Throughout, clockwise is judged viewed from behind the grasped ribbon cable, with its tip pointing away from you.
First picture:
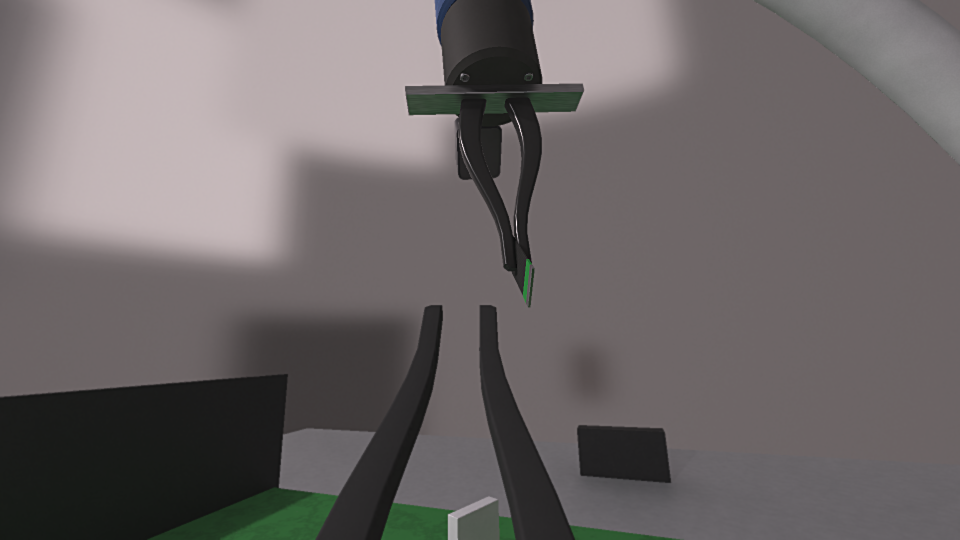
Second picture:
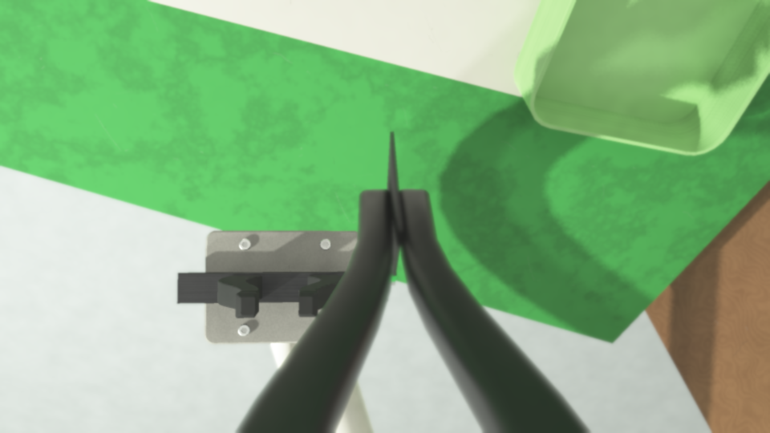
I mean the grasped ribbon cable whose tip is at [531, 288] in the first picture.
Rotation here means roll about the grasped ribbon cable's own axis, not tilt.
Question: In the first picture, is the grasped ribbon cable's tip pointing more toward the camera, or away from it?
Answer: toward

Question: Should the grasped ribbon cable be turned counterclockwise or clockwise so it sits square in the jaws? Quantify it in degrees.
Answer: clockwise, 4°
